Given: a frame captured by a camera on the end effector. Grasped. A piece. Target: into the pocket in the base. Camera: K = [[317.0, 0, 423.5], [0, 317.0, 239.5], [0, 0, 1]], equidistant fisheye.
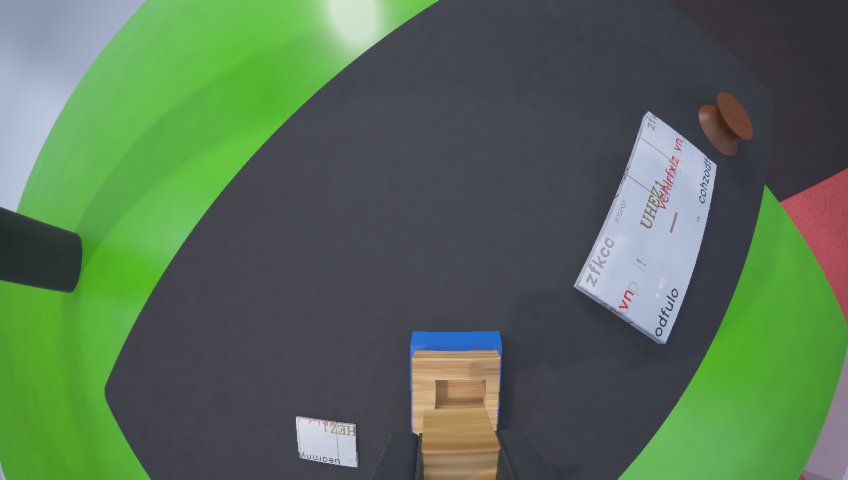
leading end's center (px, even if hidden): (454, 425)
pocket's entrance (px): (460, 395)
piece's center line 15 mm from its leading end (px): (457, 449)
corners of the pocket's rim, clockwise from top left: (434, 379), (486, 379), (484, 409), (434, 410)
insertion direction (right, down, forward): [0.09, 0.10, 0.99]
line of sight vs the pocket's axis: 22 degrees
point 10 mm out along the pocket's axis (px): (460, 405)
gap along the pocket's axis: 27.7 mm
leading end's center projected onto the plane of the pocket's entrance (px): (454, 394)
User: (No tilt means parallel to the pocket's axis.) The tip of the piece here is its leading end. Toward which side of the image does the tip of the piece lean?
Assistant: Left
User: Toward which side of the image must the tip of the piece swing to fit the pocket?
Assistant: Right
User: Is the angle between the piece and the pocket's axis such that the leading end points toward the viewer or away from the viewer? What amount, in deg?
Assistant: toward, 1 degree
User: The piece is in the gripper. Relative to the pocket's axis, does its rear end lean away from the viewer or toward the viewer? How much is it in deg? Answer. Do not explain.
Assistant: away, 1 degree
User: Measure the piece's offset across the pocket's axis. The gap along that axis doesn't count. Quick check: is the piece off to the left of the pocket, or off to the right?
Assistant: It's off to the left.
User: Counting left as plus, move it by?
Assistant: -2.3 mm
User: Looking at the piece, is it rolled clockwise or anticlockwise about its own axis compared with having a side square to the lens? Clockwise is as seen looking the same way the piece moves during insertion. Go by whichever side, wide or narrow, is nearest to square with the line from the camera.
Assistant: clockwise
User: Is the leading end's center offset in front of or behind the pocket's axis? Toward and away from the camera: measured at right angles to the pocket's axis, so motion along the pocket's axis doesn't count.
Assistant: in front
